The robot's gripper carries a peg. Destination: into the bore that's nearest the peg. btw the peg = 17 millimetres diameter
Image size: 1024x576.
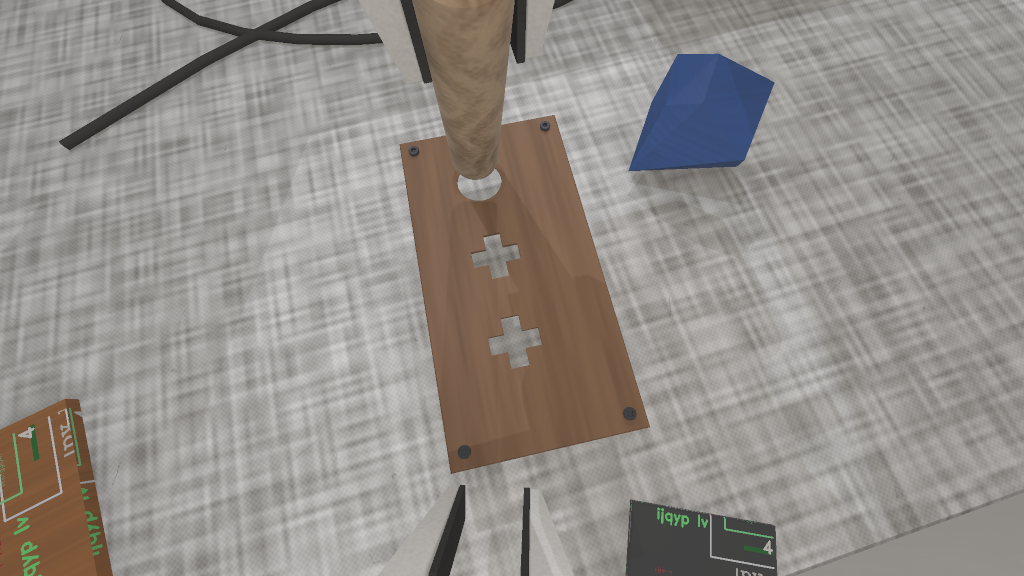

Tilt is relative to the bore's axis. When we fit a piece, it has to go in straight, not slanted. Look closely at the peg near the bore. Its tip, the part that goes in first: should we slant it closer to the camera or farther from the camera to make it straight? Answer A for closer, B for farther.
A

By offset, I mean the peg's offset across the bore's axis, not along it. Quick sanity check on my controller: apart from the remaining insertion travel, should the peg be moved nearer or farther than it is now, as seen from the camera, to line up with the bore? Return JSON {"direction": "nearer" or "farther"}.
{"direction": "nearer"}

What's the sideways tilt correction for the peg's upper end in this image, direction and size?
Left, 2°
